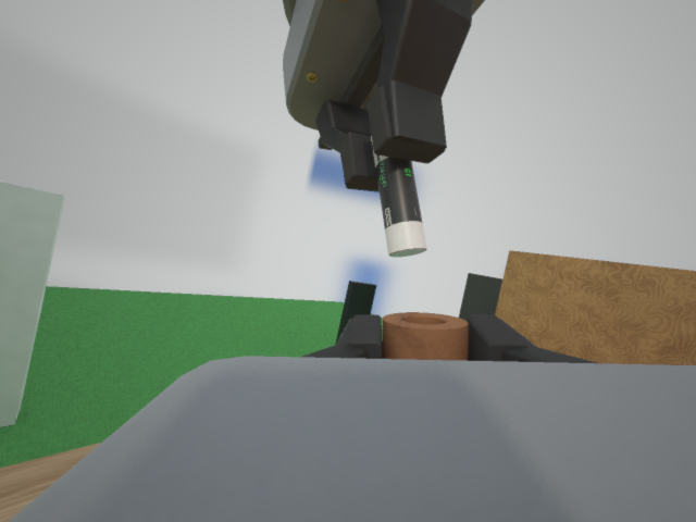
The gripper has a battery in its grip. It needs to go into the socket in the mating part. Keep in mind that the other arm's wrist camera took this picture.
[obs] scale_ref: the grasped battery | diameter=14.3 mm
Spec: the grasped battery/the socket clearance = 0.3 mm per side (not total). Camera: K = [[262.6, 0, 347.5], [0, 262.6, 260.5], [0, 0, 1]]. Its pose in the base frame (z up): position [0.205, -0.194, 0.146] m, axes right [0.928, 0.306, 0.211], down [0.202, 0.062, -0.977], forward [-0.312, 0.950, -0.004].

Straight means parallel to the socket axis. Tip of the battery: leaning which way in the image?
Right
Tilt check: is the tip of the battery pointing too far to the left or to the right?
right
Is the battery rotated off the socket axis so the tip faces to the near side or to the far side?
Near side
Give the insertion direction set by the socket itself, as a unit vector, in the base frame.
[0.20, 0.05, -0.98]
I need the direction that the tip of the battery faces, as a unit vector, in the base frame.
[0.36, -0.07, -0.93]
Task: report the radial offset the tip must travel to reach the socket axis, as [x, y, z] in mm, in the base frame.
[5.8, -4.7, 1.0]
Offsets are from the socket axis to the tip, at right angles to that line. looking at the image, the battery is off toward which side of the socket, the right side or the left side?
the left side
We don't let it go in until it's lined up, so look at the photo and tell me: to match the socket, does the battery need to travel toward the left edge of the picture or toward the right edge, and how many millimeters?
Toward the right edge, 5.6 mm
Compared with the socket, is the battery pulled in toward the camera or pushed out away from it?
Pushed out
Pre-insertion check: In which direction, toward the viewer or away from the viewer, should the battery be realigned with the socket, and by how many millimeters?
Toward the viewer, 5.1 mm
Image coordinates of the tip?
[407, 253]
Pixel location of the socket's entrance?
[423, 319]
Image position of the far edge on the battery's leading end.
[408, 256]
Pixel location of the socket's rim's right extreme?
[446, 320]
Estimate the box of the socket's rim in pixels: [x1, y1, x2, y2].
[401, 315, 446, 324]
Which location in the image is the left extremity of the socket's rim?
[401, 318]
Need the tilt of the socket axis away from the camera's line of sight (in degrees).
79
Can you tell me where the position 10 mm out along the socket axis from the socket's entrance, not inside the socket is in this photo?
[423, 290]
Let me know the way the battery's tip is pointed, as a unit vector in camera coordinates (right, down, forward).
[0.12, 0.98, -0.17]
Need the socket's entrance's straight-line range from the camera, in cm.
9.8 cm
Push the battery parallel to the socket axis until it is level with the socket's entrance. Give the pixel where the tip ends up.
[407, 316]
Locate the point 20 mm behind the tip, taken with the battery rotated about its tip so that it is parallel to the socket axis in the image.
[407, 200]
